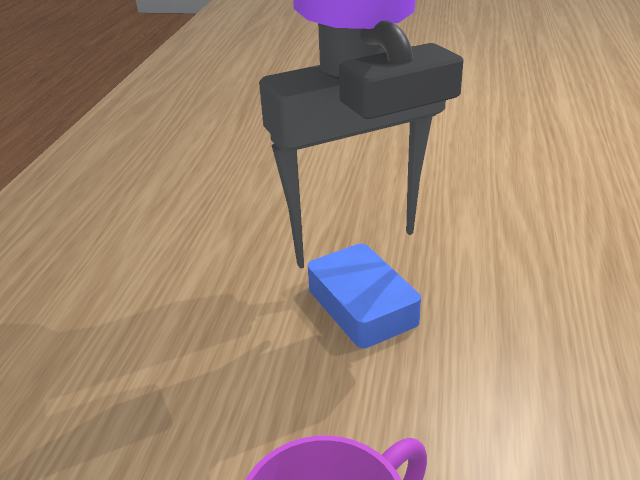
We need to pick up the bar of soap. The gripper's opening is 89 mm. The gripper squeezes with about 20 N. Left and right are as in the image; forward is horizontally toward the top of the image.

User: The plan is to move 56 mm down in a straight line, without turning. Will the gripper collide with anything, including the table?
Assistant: Yes
